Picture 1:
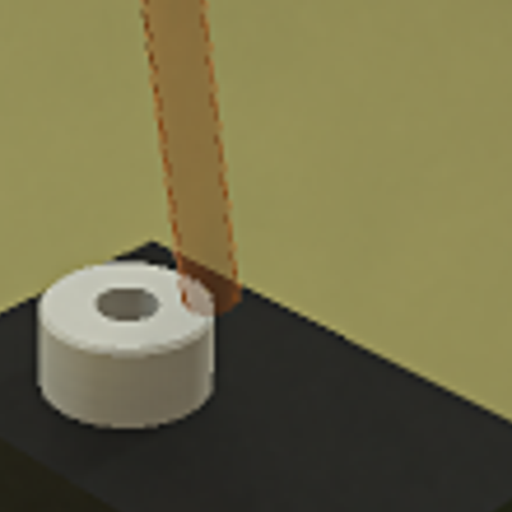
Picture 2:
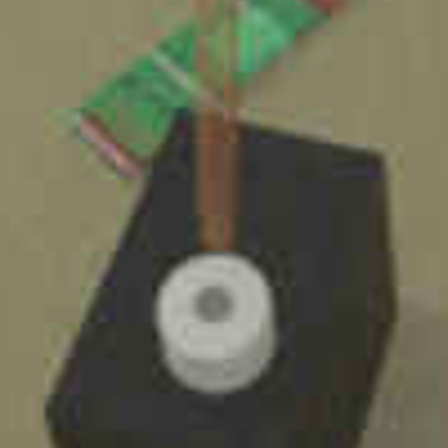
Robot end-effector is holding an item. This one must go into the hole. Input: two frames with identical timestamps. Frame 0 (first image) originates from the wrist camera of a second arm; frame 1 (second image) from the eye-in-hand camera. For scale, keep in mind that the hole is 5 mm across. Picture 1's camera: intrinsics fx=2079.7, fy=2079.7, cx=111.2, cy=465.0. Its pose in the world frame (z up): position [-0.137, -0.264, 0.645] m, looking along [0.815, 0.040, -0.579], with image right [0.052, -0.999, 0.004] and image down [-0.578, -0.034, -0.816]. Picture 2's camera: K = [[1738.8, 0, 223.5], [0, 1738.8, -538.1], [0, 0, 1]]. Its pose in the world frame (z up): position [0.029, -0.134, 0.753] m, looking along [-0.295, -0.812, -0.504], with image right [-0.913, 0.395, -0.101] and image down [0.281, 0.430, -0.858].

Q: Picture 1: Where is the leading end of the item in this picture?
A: (211, 299)
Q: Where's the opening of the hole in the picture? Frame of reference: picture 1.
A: (127, 304)
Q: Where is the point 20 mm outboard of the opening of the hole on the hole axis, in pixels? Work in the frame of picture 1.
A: (129, 57)
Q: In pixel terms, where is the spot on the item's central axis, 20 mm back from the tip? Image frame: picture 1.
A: (179, 51)
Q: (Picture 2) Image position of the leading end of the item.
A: (218, 233)
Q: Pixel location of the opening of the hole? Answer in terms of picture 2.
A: (213, 303)
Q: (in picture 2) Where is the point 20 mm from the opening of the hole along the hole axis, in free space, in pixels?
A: (195, 193)
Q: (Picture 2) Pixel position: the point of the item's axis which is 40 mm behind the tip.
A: (217, 31)
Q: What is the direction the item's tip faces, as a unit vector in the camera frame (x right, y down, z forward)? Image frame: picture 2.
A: [0.00, 0.80, 0.59]
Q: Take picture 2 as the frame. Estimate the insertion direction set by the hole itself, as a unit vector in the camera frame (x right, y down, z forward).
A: [0.10, 0.86, 0.50]
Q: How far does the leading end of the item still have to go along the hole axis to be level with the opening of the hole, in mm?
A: 2.8 mm
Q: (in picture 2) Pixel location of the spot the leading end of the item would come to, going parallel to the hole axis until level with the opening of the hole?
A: (220, 248)
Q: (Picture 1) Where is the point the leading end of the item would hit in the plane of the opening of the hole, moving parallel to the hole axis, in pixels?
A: (209, 331)
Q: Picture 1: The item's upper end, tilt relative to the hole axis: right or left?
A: Left
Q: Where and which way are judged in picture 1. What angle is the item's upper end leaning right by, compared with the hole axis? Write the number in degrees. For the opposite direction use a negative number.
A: -8
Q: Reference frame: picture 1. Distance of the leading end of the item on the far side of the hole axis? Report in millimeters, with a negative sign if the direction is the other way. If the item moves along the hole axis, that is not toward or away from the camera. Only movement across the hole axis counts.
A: -3.7
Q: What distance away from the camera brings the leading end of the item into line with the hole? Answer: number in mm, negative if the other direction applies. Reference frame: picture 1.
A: +3.7
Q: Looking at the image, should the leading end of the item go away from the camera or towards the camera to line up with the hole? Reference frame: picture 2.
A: Towards
